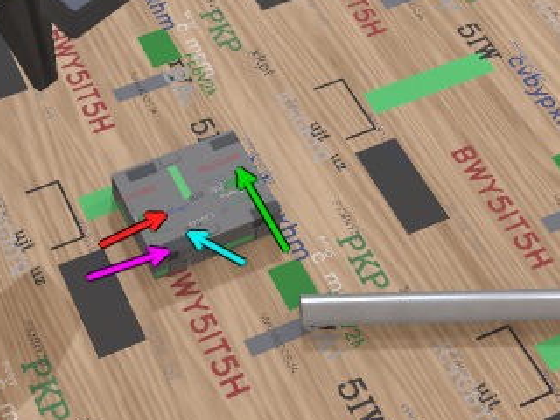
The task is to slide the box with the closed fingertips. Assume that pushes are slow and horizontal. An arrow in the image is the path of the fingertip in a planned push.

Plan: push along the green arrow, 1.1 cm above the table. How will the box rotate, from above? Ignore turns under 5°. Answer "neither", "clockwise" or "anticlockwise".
anticlockwise
